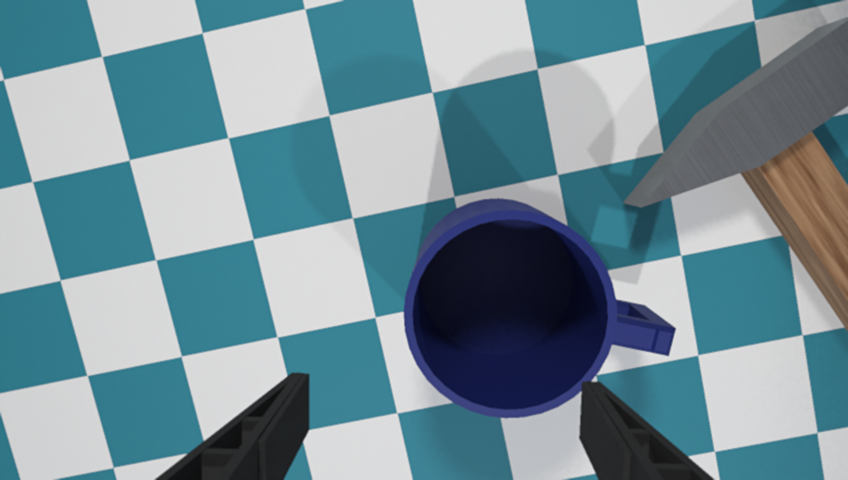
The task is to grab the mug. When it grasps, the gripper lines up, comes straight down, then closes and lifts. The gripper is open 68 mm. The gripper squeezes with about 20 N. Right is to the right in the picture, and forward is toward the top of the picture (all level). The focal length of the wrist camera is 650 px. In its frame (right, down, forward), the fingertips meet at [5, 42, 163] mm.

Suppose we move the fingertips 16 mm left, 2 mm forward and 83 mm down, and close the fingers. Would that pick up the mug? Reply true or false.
false

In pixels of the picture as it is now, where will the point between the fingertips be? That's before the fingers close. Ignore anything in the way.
[403, 318]

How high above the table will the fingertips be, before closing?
82 mm
